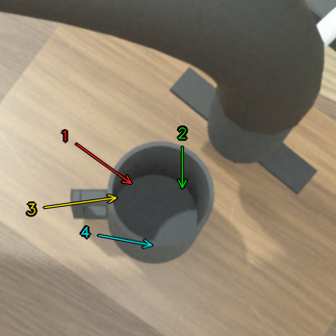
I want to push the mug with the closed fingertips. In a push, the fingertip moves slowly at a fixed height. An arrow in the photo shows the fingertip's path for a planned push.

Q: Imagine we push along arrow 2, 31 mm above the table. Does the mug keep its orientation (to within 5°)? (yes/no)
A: no

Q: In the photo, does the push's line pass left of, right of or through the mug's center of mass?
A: Right of it

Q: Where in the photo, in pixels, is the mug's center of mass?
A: [149, 208]

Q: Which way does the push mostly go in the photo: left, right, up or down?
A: down

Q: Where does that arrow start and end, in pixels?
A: From [182, 146] to [182, 187]
